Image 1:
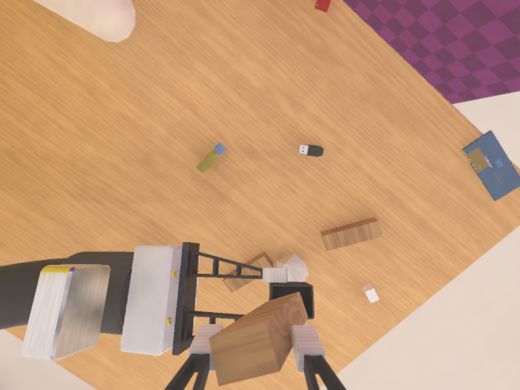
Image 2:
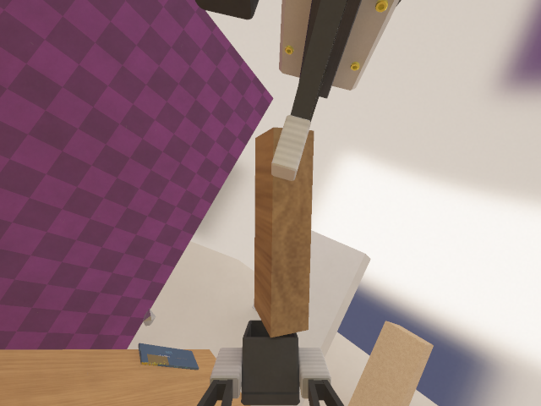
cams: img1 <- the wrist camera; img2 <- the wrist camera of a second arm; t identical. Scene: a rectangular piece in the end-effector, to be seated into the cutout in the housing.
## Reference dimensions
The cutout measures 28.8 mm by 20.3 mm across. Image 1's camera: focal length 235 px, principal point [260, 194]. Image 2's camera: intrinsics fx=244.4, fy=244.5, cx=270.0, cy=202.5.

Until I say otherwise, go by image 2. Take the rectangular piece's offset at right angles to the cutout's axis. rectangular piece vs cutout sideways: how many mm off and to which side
4.0 mm, right

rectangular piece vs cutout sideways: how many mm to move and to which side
4.0 mm, left

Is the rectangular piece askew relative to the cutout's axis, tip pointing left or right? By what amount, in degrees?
1° left

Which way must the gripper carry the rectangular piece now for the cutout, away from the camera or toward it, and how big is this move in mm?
Away from the camera, 4.7 mm.

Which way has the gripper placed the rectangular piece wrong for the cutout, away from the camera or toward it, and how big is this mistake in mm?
Toward the camera, 4.7 mm.

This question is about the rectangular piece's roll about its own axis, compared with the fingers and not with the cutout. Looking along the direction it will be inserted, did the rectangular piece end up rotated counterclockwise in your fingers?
Yes

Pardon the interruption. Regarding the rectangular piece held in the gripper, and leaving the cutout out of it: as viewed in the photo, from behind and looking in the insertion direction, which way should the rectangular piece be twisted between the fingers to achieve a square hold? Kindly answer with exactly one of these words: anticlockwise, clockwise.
clockwise

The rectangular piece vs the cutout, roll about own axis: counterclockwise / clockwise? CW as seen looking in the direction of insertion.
Counterclockwise

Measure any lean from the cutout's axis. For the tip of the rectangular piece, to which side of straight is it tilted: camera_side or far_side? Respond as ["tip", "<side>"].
["tip", "far_side"]

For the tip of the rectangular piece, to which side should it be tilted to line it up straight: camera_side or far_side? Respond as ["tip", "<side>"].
["tip", "camera_side"]
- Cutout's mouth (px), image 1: [292, 301]
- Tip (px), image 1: [286, 308]
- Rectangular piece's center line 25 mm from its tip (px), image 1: [278, 317]
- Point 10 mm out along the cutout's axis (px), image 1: [294, 304]
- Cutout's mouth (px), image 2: [270, 327]
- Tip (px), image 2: [279, 317]
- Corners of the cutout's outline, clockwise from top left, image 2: [251, 320], [289, 320], [294, 337], [246, 337]
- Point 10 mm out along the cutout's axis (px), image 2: [270, 305]
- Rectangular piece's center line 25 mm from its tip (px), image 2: [279, 264]
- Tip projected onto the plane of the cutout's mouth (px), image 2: [279, 330]
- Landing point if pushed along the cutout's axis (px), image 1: [285, 307]

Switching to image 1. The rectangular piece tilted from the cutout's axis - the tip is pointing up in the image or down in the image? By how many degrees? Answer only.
0°

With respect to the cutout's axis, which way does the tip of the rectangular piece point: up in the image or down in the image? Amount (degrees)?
0°
